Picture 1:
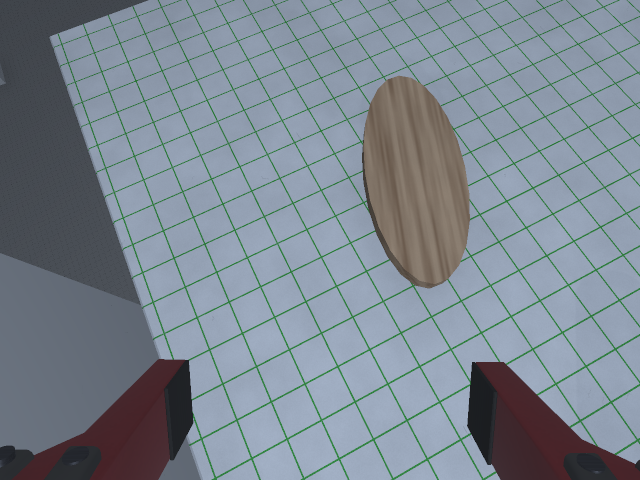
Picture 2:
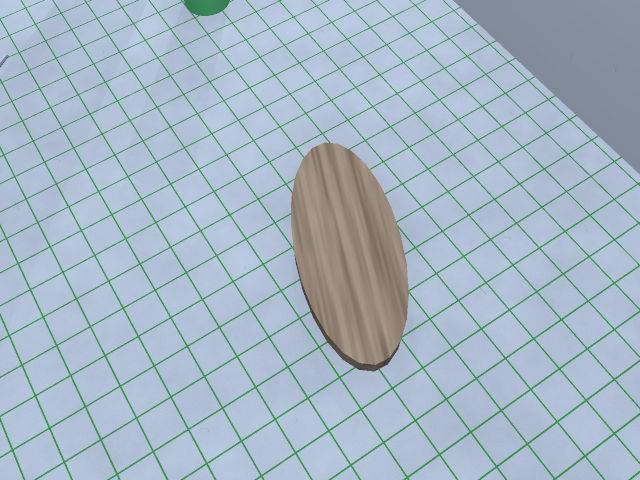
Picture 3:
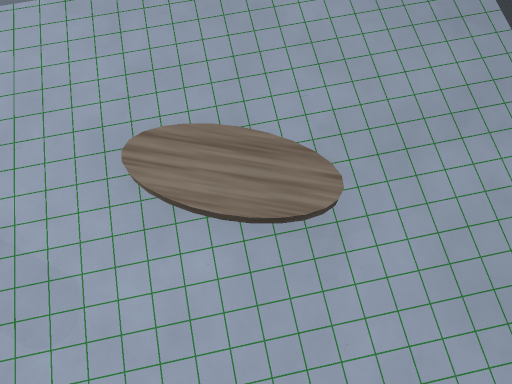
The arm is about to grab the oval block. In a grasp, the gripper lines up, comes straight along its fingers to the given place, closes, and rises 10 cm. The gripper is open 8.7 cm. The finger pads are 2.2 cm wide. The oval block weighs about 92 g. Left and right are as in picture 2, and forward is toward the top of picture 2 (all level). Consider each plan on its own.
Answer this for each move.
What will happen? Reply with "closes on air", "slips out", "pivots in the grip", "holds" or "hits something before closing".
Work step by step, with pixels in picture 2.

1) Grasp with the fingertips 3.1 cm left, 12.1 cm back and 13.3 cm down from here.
Open fingertips: (312, 206) and (430, 195)
Their height above the table: 1.0 cm
Way in: a finger hits the oval block at (297, 188).
Answer: hits something before closing

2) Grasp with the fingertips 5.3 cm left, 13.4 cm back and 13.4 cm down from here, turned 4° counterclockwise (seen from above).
Open fingertips: (281, 226) and (399, 207)
Their height above the table: 1.0 cm
Way in: clear.
The fingers overlap it by 1.2 cm from their tips.
Width at the pads: 7.3 cm
Once gripped, the pads press on it about 5° from head-on.
Weight: about 92 g
Center of mass: (347, 248)
The pads can hold that.
Answer: holds
